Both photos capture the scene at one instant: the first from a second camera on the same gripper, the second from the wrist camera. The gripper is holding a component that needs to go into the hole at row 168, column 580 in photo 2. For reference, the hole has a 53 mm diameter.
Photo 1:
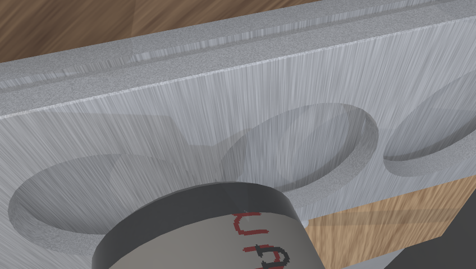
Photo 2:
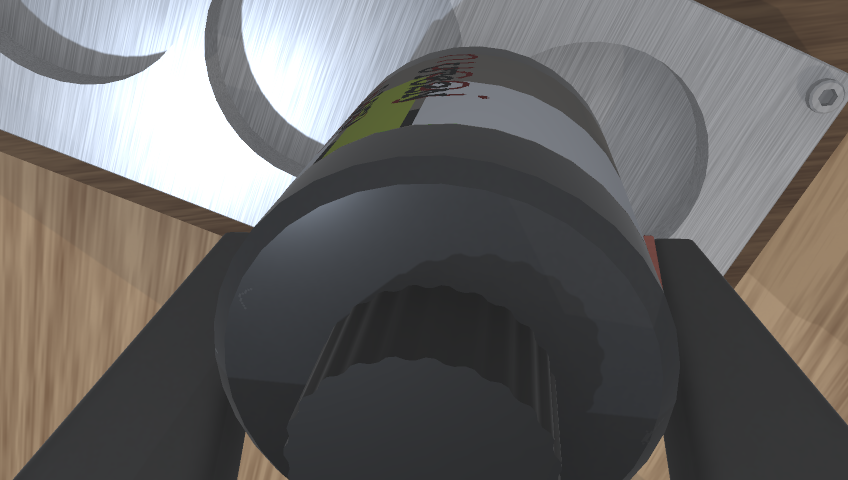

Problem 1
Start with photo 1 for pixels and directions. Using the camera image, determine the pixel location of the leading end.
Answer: (199, 240)
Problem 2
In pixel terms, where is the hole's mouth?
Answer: (116, 213)
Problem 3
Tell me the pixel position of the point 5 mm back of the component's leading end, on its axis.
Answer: (204, 259)
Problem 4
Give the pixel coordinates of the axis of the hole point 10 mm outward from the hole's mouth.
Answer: (115, 245)
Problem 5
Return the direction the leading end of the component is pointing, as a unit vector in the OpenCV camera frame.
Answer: [-0.31, -0.68, 0.67]
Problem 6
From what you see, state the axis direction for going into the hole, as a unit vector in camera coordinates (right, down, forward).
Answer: [-0.24, -0.72, 0.66]
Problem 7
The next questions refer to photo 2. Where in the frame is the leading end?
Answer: (473, 179)
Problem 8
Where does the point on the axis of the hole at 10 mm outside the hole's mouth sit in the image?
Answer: (589, 185)
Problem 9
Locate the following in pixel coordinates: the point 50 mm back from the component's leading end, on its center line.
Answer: (447, 322)
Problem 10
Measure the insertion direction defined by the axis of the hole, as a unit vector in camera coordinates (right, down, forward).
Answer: [0.05, -0.43, 0.90]
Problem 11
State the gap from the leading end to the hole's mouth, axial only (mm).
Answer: 17.8 mm
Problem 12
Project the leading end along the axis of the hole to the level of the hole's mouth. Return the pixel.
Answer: (471, 150)
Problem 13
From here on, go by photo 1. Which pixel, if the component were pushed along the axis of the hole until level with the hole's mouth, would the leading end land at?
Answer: (189, 184)
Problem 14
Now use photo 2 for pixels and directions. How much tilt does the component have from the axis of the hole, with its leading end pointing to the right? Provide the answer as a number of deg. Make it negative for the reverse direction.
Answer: 4
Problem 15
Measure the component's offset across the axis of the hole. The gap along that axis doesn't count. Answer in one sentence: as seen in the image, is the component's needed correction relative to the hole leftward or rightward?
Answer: Its needed correction is rightward.
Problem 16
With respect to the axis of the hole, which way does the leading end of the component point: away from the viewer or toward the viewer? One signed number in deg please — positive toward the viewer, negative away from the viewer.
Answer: -2
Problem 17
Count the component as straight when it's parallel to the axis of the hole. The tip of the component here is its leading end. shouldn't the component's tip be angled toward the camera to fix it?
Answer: yes
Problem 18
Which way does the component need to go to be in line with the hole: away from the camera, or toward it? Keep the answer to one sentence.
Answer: It needs to go away from the camera.
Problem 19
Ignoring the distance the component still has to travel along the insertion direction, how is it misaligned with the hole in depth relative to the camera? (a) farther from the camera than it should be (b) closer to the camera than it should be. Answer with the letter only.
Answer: b
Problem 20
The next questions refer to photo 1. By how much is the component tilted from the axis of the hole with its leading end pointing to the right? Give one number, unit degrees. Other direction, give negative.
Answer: -4
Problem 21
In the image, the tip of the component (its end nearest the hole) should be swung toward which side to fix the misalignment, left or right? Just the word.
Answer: right
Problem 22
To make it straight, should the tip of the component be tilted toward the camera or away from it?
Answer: The tip should be tilted 3° toward the camera.
